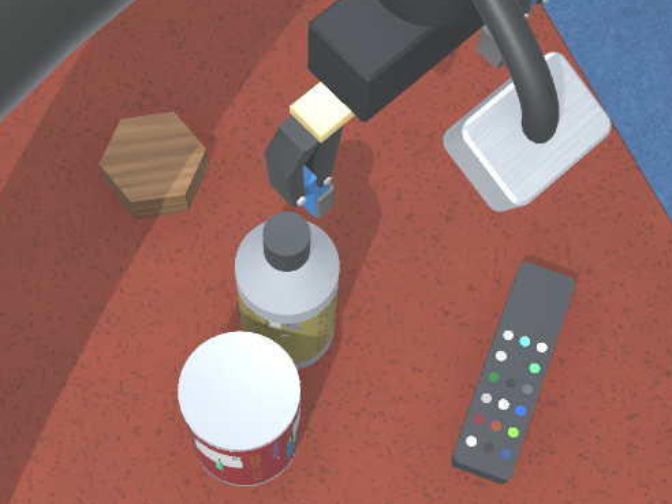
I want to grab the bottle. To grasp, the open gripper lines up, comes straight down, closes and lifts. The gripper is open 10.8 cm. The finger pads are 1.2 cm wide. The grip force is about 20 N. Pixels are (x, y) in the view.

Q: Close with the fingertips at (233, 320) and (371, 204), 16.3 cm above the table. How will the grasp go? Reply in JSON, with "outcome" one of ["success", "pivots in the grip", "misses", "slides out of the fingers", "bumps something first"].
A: {"outcome": "slides out of the fingers"}
